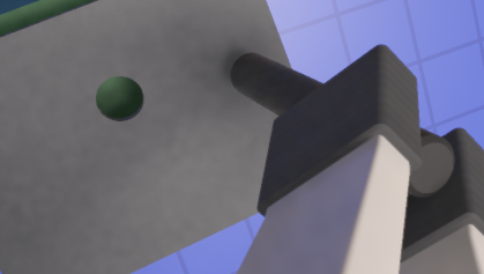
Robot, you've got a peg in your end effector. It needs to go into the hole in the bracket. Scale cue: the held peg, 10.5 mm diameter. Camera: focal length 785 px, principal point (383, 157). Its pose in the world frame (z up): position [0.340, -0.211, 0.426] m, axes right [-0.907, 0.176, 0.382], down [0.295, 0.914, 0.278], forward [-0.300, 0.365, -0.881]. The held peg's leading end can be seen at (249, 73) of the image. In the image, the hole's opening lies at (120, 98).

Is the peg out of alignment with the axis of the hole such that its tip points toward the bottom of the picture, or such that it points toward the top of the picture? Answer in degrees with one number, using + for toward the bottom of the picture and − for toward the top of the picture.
-1

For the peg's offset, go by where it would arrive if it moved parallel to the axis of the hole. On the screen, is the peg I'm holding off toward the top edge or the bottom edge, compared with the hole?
top

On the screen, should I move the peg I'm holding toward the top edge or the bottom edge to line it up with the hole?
bottom

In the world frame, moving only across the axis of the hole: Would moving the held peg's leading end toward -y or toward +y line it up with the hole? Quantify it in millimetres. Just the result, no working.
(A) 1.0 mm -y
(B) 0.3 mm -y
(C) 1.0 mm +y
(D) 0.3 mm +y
A

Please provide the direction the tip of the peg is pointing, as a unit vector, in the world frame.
[0.13, -0.05, -0.99]

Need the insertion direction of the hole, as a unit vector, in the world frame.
[0.00, 0.00, -1.00]

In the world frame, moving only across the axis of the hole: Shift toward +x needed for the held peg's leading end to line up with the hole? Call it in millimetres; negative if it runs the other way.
30.4

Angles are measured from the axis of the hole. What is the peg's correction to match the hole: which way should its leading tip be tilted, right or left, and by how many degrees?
Right, 8 degrees

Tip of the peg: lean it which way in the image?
Right
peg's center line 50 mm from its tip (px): (346, 123)
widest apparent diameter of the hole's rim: 48 px
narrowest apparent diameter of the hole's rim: 45 px
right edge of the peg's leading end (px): (266, 71)
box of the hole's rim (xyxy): [95, 76, 143, 121]
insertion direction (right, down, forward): [-0.38, -0.28, 0.88]

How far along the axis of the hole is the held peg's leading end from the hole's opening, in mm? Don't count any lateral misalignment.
Unclear when looking along the axis: roughly 0 to 16 mm. A look from the side would help.
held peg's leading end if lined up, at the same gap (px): (122, 104)
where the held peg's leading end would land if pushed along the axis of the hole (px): (244, 69)
